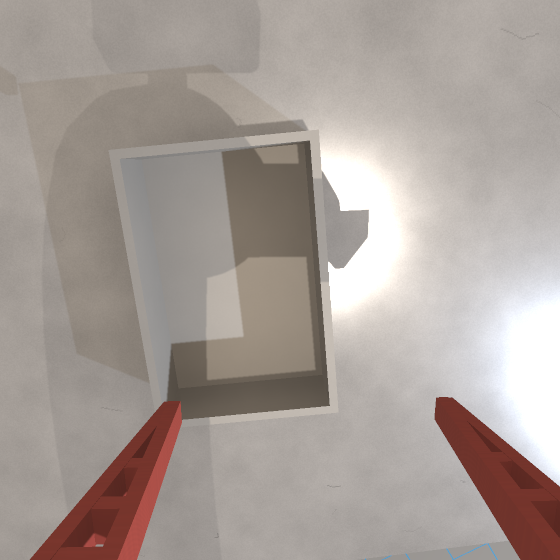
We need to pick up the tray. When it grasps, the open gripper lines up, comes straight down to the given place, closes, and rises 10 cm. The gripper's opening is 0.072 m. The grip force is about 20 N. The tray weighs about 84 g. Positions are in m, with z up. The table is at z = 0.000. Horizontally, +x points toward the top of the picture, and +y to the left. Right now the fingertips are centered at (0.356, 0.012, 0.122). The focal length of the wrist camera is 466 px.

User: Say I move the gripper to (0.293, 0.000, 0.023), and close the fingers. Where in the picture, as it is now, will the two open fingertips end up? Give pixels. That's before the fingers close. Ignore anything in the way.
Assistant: (246, 423) and (384, 421)

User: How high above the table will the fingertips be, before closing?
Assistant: 0.023 m

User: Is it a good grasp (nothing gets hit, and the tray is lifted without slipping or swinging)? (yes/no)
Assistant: no
